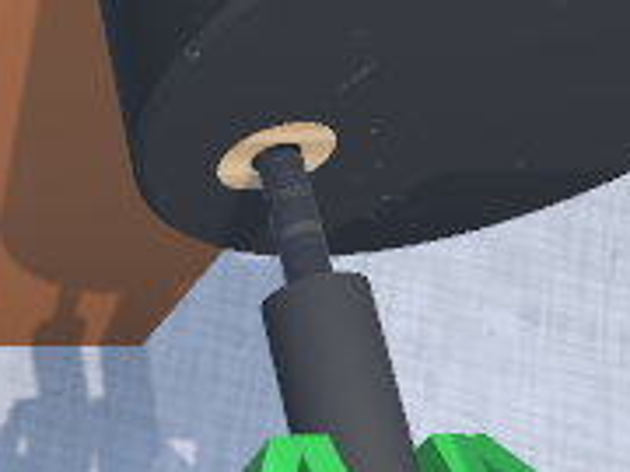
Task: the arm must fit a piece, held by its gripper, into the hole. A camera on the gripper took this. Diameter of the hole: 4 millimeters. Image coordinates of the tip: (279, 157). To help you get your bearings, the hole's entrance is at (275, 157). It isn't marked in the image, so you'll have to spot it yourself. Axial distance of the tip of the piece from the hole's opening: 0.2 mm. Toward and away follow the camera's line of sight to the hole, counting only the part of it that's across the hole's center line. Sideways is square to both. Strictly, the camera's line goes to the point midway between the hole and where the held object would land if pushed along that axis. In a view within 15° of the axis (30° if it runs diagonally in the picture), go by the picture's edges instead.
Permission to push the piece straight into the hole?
Yes. It's lined up and straight, so push it straight in.

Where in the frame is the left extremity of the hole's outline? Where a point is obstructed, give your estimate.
(249, 165)

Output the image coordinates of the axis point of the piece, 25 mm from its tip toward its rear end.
(344, 416)

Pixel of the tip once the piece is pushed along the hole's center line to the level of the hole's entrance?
(278, 156)

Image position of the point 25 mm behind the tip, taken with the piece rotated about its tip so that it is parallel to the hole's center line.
(344, 416)

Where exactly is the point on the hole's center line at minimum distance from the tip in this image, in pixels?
(275, 158)
